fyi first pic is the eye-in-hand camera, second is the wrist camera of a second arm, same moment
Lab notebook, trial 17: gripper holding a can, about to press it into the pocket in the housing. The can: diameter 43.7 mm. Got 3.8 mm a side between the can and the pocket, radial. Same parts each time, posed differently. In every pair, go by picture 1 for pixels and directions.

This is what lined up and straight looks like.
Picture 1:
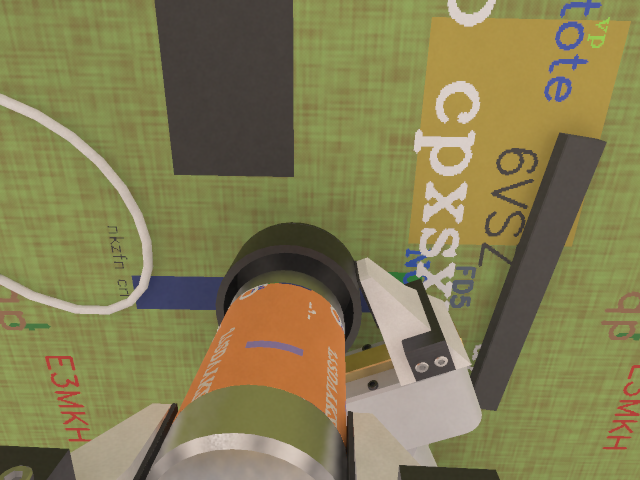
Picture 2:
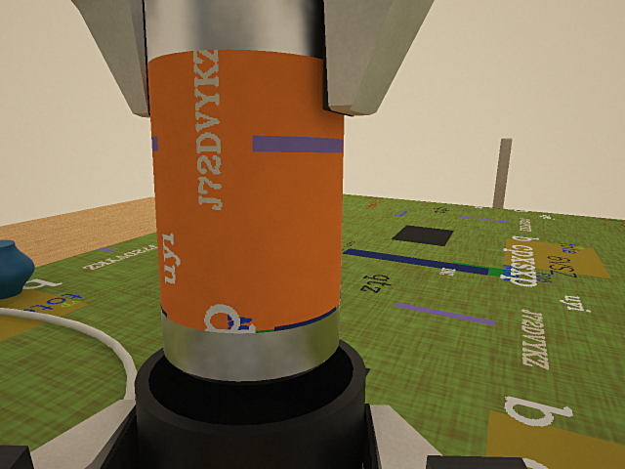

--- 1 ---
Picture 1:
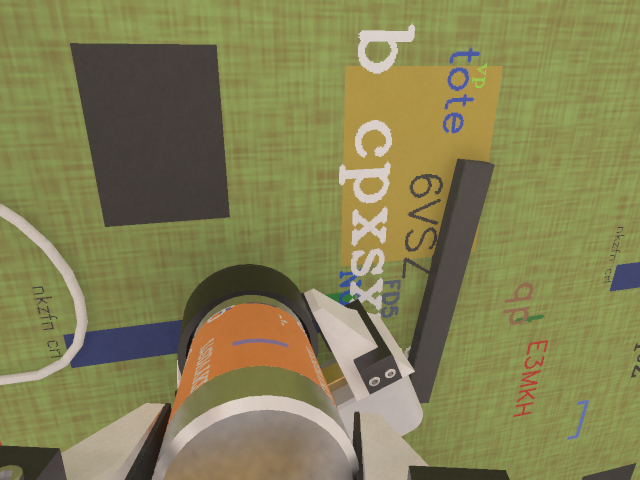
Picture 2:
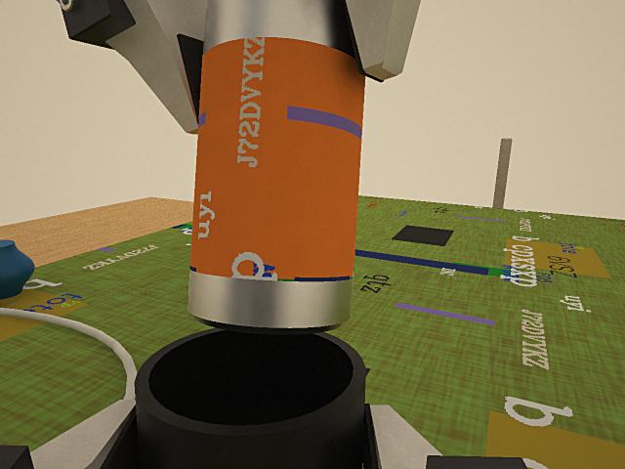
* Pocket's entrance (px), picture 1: (250, 354)
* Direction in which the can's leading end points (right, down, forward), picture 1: [-0.17, -0.14, 0.98]

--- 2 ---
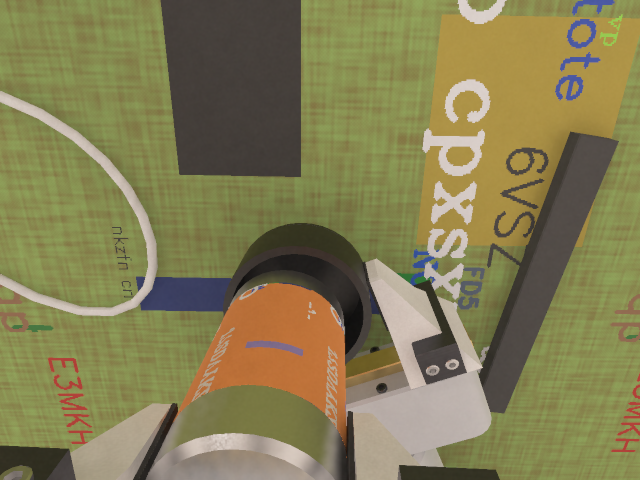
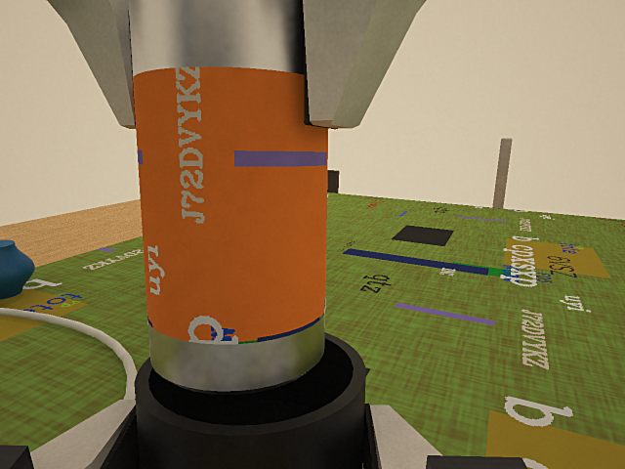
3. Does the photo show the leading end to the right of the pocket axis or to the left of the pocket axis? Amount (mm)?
Left, 3.5 mm
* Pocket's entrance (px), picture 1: (297, 315)
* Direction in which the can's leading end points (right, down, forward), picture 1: [0.04, -0.34, 0.94]

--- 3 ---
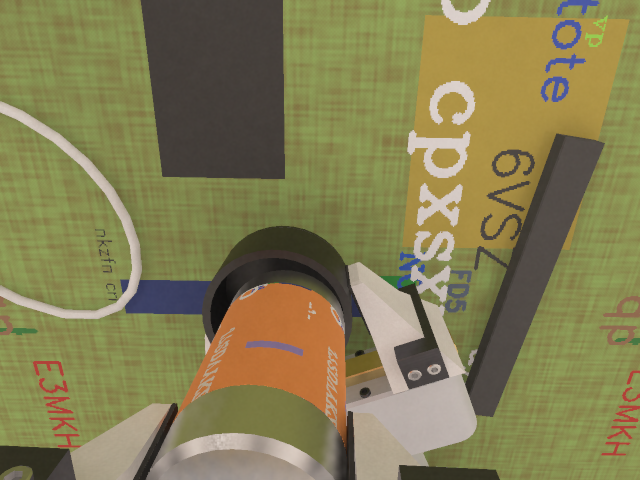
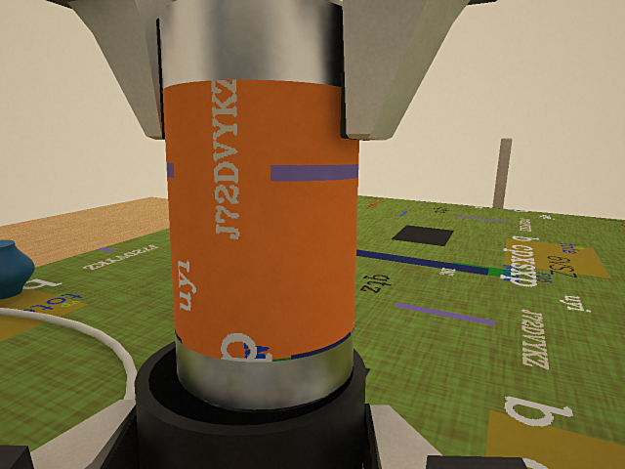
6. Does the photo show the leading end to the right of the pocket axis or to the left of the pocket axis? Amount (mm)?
Right, 3.7 mm
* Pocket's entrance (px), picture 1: (276, 320)
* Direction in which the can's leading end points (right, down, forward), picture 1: [0.04, -0.33, 0.94]

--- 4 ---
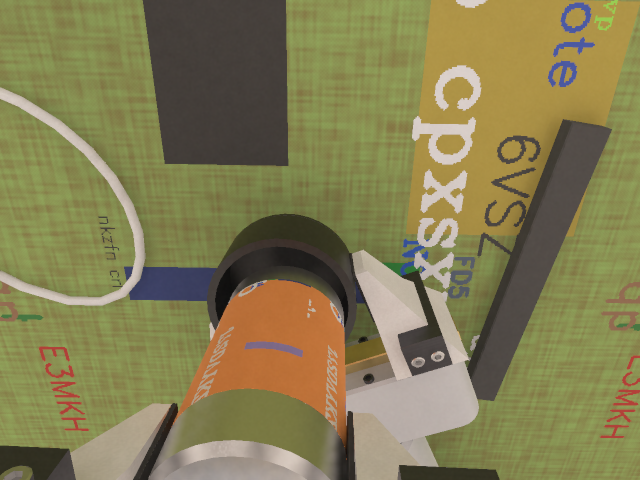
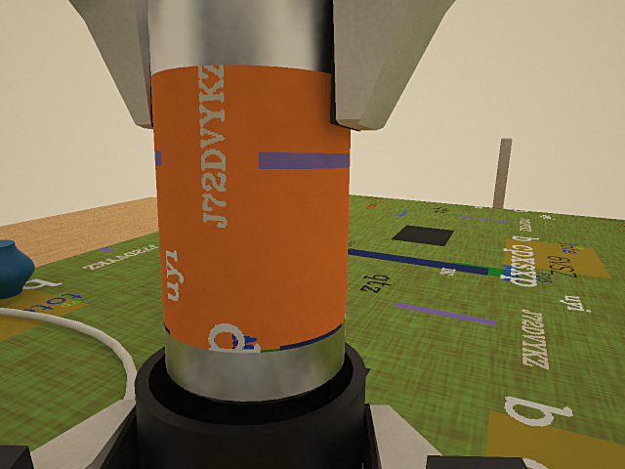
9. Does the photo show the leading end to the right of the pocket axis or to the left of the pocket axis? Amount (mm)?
Right, 2.4 mm
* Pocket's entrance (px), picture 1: (281, 308)
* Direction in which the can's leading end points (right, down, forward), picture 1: [0.04, -0.37, 0.93]

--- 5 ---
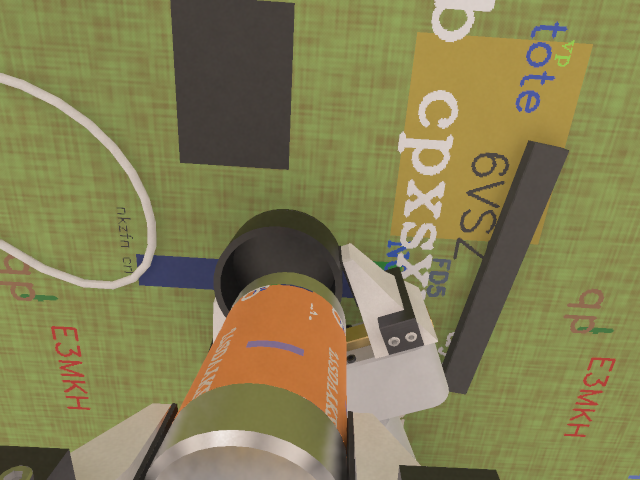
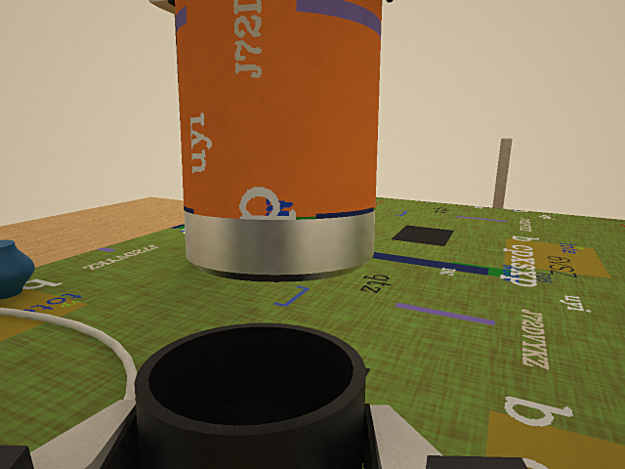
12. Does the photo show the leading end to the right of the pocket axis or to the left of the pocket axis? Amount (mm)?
Right, 8.0 mm
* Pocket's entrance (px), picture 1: (277, 288)
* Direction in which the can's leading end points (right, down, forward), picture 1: [0.05, -0.32, 0.95]
